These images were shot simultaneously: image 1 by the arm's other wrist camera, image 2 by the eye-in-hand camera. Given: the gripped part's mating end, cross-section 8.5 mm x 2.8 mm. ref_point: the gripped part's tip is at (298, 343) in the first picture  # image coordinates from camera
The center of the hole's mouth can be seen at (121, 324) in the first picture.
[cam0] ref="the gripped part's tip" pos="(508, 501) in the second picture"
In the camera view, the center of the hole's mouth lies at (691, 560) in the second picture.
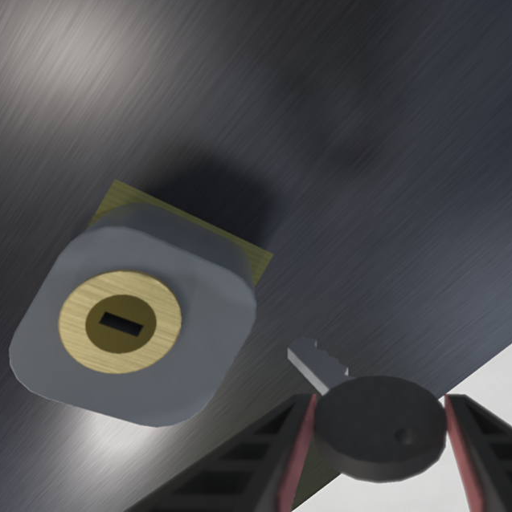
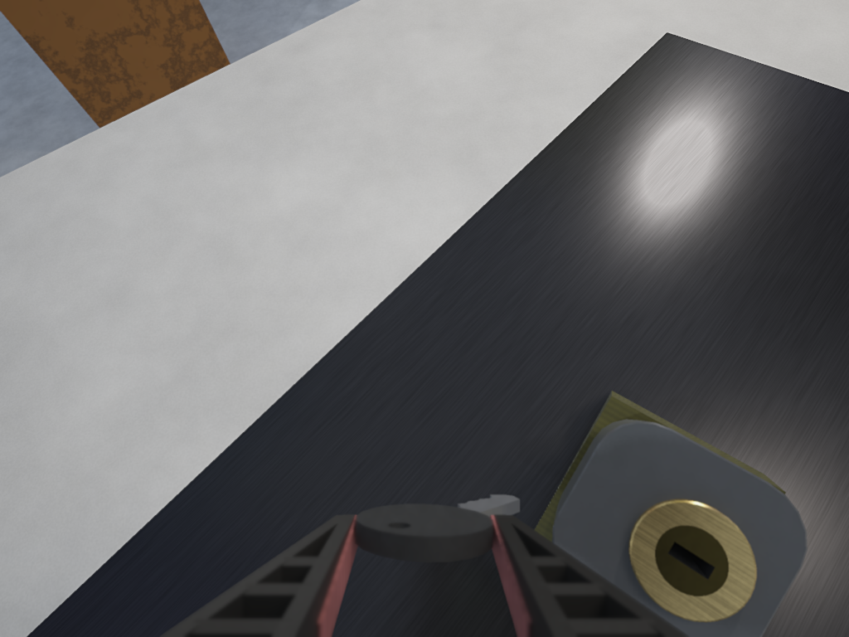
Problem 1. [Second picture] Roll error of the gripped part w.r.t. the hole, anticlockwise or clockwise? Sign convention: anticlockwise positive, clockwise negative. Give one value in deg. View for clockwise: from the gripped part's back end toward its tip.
30

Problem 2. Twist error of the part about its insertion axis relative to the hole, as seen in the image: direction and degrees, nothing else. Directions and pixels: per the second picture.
counterclockwise 30°

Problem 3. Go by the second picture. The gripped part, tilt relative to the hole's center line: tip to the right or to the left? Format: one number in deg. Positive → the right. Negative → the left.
17

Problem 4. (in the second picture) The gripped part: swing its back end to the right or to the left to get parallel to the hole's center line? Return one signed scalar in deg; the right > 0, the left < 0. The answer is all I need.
17

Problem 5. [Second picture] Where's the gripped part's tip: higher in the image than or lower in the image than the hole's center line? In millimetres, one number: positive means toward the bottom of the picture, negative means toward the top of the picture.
-10.5

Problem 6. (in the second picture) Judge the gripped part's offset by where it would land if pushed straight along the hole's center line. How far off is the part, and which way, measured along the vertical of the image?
10.5 mm toward the top

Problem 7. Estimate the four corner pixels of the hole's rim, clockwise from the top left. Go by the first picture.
(105, 311), (144, 325), (137, 337), (98, 323)

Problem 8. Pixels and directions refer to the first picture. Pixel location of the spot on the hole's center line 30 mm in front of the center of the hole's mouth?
(80, 403)

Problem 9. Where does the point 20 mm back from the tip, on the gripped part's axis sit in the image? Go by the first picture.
(337, 381)

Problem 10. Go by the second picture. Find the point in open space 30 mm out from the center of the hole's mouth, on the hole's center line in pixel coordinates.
(733, 615)

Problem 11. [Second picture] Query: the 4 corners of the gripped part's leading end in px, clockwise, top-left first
(504, 494), (513, 495), (513, 507), (504, 506)

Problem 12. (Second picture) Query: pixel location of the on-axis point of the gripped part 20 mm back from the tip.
(468, 514)

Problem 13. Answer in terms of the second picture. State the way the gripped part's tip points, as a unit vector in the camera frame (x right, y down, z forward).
[0.58, 0.17, 0.80]

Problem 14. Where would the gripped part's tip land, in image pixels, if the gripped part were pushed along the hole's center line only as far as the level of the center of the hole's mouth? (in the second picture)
(509, 499)

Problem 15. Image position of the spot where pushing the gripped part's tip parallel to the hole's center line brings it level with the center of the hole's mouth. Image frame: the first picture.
(297, 340)
